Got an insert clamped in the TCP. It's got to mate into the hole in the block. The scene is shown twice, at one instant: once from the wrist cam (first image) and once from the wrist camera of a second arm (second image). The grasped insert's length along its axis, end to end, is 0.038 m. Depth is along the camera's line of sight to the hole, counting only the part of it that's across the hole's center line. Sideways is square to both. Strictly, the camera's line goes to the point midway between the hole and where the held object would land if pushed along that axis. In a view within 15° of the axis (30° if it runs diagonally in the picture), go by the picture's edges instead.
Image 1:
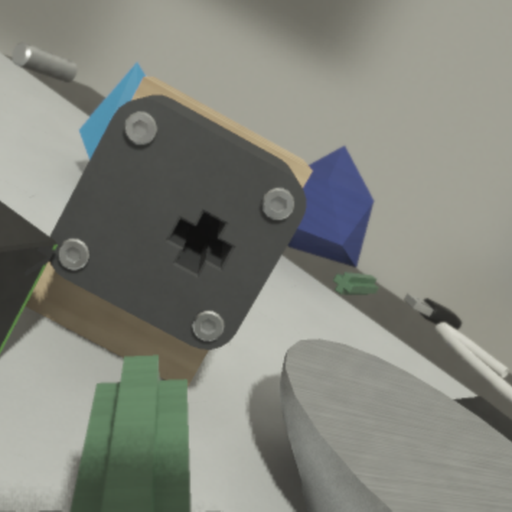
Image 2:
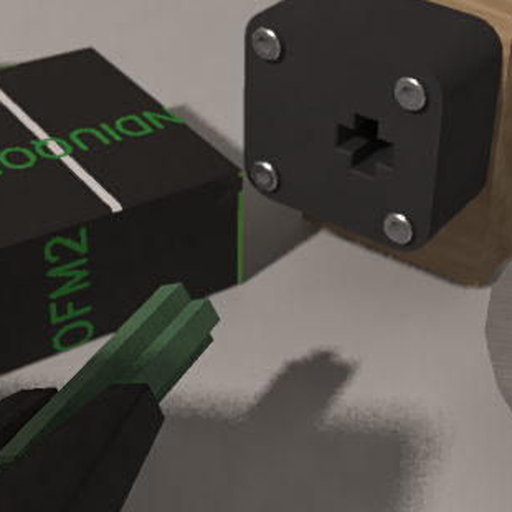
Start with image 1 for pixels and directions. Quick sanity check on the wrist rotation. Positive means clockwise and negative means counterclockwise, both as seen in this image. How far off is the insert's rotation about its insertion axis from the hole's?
-29°
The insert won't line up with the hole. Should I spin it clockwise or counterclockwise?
Spin it 29° clockwise.
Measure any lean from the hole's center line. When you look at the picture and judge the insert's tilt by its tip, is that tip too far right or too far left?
The tip is too far left.
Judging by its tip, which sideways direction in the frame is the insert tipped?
Left
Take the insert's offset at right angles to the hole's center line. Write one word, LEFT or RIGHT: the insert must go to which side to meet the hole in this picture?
RIGHT
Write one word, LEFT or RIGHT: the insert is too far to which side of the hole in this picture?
LEFT
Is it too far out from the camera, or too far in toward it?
Too far out from the camera, 7 mm.
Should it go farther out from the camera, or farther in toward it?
Farther in toward the camera, 7 mm.
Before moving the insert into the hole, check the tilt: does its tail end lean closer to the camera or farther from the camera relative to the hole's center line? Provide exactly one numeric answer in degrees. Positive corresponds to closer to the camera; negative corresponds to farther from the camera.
-4
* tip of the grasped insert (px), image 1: [142, 393]
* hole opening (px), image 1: [200, 243]
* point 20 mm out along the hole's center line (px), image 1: [193, 278]
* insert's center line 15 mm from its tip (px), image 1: [134, 487]
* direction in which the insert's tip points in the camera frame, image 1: [-0.08, -0.23, 0.97]
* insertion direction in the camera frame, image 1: [0.01, -0.14, 0.99]
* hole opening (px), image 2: [363, 146]
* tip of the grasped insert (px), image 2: [190, 310]
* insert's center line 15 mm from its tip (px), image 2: [131, 375]
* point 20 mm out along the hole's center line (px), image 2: [296, 197]
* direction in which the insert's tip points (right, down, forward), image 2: [0.35, -0.50, 0.79]
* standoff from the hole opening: 45 mm
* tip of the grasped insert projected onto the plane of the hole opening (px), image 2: [356, 179]
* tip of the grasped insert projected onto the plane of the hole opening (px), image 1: [177, 273]
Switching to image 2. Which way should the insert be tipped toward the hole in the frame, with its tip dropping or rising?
dropping
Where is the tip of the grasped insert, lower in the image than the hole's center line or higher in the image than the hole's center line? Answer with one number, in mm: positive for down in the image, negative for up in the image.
4
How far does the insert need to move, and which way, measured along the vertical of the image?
4 mm toward the top
